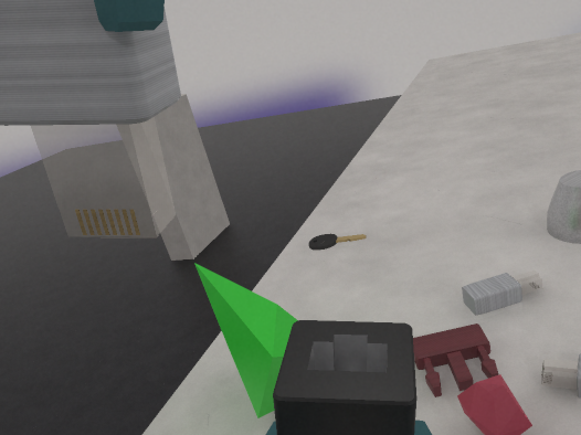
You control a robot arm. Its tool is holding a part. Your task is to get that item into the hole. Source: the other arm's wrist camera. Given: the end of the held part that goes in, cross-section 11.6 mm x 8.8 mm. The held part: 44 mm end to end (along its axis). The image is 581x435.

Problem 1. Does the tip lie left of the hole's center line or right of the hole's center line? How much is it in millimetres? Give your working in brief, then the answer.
Tip at (124, 227), hole at (348, 356)
Gap along the axis ≈ 24.2 mm
Pushed straight in, it lands at (158, 370)
Its miss has a component of 190.8 px left
Scale that way ≈ 6.53 px/mm
Offset = 190.8 / 6.53 = 29.2 mm
Final answer: 29.2 mm left

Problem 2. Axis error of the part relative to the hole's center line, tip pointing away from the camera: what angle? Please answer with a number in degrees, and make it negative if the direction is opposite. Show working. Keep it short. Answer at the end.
If it were straight, the part would be seen about 68° from end-on
It's seen about 67° from end-on
Its back end leans 68 - 67 = 1° towards the camera, so its tip points away from the camera
Final answer: 1

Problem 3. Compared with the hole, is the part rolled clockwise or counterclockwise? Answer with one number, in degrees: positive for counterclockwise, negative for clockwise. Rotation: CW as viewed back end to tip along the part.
-1

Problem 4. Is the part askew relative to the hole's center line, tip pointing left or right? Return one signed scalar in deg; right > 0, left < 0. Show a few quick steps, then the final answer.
Tip at (124, 227)
20 mm back along its center line: (80, 67)
If it were straight, that would be at (86, 66)
The difference has a component of 6.0 px left
At about 9.54 px/mm, that's 6.0 / 9.54 = 0.6 mm
Its back end leans asin(0.6 / 20) = 2° that way, so its tip points right
Final answer: 2

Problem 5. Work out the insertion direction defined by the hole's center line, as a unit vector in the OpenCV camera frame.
[0.00, 0.88, 0.48]

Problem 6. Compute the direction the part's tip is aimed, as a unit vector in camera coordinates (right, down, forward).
[0.03, 0.87, 0.50]

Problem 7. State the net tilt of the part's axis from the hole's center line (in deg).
2
